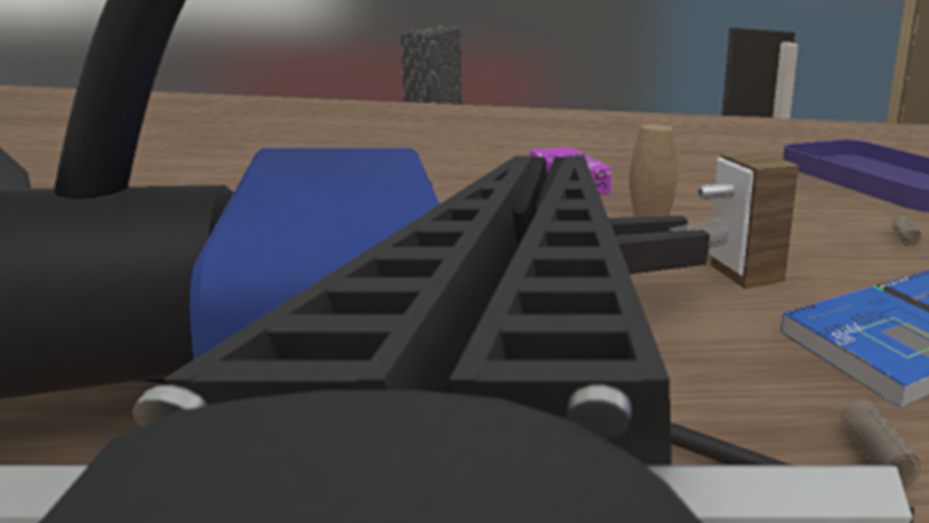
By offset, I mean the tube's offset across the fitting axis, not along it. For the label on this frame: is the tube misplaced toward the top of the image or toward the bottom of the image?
Bottom
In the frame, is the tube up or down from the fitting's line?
It's down from the line in the frame.
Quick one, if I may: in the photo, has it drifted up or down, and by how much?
Down, 17.5 mm
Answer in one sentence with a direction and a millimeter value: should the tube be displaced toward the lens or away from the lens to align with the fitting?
It should be displaced 22.6 mm away from the lens.
